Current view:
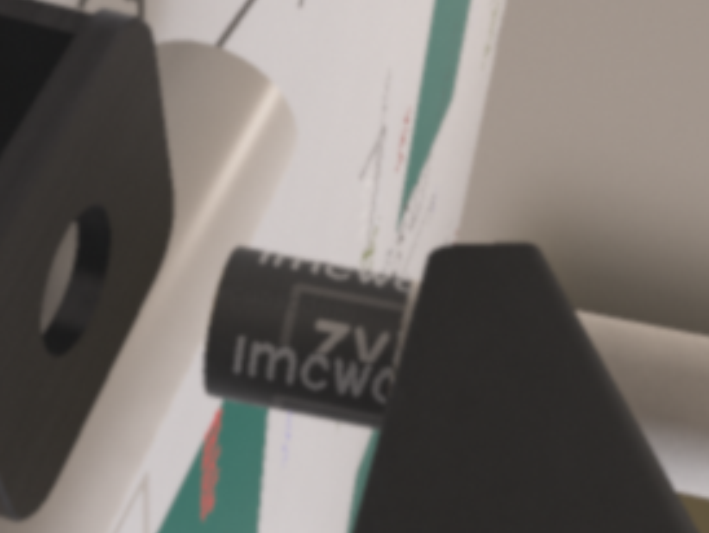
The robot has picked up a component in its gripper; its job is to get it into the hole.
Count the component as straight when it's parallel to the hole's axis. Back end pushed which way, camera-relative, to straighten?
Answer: Toward the camera.
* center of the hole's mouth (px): (78, 281)
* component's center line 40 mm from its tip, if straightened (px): (644, 439)
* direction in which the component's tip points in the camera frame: [-0.98, -0.19, 0.05]
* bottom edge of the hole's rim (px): (55, 357)
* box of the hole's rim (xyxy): [41, 204, 110, 356]
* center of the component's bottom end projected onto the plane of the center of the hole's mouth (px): (78, 279)
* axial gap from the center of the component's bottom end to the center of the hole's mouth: 14.2 mm
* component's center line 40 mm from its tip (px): (647, 404)
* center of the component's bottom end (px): (220, 319)
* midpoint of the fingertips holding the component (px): (471, 319)
